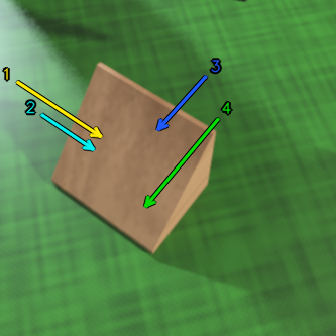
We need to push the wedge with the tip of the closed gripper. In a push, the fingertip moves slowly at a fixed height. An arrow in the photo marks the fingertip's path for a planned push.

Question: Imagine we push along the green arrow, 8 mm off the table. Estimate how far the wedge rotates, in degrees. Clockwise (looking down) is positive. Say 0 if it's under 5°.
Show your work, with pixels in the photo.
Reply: The push goes from (217, 119) to (146, 205).
In the photo, it goes mostly down.
The center of mass is at (136, 156). Projected to the push's height, it's at (137, 164).
The push's line passes right of the center of mass.
Pushing down, right of the center of mass, turns it clockwise.
Answer: 52
